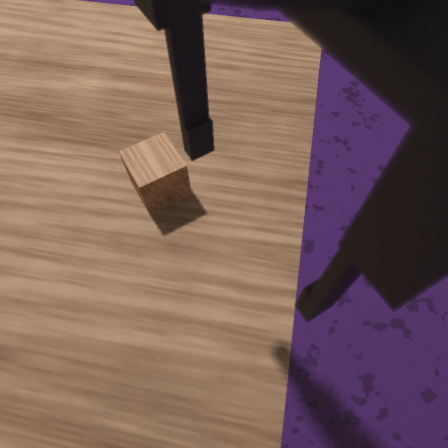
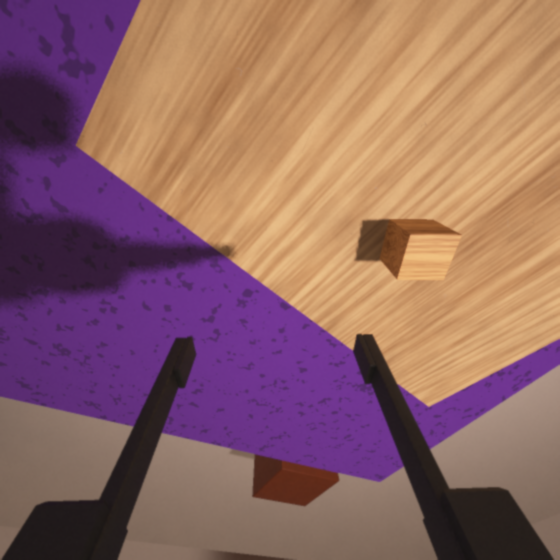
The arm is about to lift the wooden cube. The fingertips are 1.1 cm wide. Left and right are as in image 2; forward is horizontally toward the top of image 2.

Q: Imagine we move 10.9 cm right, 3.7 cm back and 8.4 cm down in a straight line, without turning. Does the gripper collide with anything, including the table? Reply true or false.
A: false
